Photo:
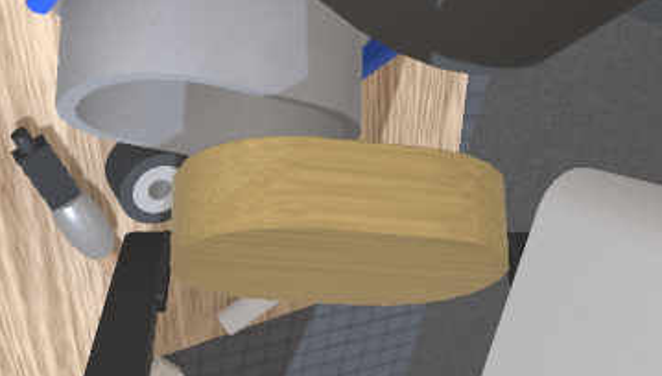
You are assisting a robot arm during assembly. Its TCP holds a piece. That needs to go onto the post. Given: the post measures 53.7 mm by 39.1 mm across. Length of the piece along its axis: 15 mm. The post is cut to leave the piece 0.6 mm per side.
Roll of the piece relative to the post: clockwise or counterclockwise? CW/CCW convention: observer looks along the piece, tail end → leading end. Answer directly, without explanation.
counterclockwise

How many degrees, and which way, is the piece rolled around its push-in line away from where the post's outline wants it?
19° counterclockwise.

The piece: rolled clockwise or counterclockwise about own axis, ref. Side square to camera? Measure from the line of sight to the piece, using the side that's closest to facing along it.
clockwise

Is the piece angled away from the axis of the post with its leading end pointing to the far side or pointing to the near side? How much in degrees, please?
far side, 6°

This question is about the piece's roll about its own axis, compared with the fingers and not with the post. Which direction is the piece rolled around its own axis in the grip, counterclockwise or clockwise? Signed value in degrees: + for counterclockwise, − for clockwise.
-12

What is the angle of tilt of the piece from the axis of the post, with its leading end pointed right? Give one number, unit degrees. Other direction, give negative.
-1

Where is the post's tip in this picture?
[212, 124]

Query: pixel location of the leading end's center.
[338, 189]

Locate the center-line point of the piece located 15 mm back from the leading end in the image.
[339, 271]

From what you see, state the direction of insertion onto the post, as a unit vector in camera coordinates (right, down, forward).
[0.02, -0.99, 0.17]

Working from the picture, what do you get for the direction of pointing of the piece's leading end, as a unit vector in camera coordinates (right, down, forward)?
[0.00, -0.96, 0.28]

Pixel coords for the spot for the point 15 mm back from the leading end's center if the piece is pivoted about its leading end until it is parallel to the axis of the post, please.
[337, 273]

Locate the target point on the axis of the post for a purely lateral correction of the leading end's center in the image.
[210, 185]

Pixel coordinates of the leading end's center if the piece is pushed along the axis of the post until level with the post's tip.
[339, 129]
